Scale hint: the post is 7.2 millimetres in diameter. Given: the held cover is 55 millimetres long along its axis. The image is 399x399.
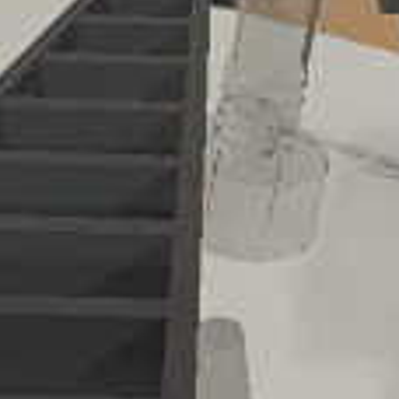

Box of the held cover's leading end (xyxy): [160, 180, 313, 263]

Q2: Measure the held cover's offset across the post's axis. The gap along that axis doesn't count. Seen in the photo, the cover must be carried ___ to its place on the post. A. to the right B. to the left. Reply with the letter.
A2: B

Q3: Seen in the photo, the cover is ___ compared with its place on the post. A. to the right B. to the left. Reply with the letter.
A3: A
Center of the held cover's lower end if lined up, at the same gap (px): [202, 222]
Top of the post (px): [215, 334]
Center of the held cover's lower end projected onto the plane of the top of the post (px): [249, 332]
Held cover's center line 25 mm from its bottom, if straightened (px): [217, 30]
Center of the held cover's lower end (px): [237, 219]

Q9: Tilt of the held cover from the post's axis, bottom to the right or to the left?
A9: Left

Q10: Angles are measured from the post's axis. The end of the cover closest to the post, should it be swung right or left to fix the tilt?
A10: It should be swung right.
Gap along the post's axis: 16.2 mm
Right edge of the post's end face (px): [243, 330]
